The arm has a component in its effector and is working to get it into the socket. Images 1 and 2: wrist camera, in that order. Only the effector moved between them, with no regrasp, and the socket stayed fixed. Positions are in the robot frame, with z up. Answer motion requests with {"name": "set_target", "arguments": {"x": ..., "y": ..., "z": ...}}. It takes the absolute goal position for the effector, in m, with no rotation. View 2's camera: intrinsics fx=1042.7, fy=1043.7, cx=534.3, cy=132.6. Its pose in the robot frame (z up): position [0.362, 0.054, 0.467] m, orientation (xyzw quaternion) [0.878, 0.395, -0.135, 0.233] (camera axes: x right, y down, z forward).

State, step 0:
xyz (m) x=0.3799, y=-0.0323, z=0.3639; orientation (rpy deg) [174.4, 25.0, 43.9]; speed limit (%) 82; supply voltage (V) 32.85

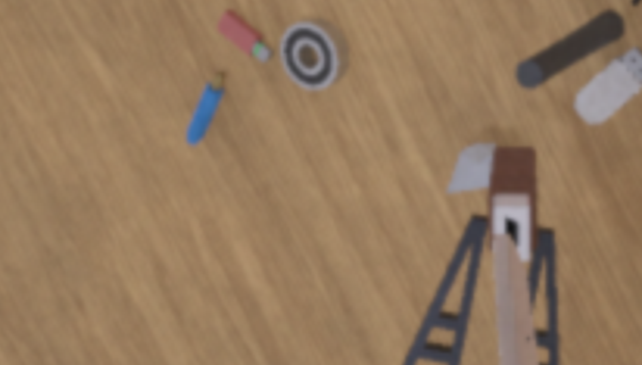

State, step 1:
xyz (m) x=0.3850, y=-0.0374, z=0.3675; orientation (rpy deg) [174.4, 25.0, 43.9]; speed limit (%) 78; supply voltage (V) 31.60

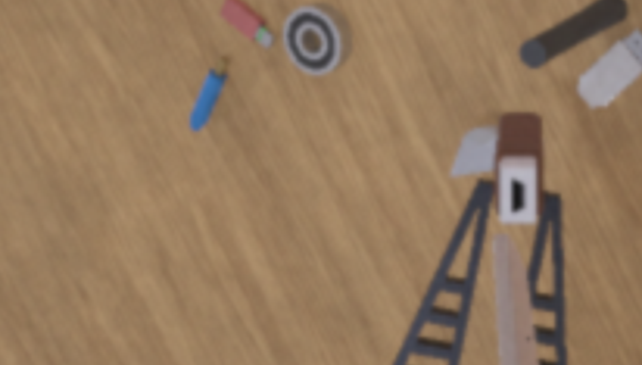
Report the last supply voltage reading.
31.60 V

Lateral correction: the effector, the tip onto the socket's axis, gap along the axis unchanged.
{"name": "set_target", "arguments": {"x": 0.3850, "y": -0.0354, "z": 0.3668}}

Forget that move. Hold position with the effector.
{"name": "set_target", "arguments": {"x": 0.3850, "y": -0.0374, "z": 0.3675}}

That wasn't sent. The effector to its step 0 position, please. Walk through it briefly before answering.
Now at x=0.3850, y=-0.0374, z=0.3675
Move by x=-0.0051, y=0.0051, z=-0.0036
x: 0.3850 - 0.0051 = 0.3799
y: -0.0374 + 0.0051 = -0.0323
z: 0.3675 - 0.0036 = 0.3639
So: {"name": "set_target", "arguments": {"x": 0.3799, "y": -0.0323, "z": 0.3639}}
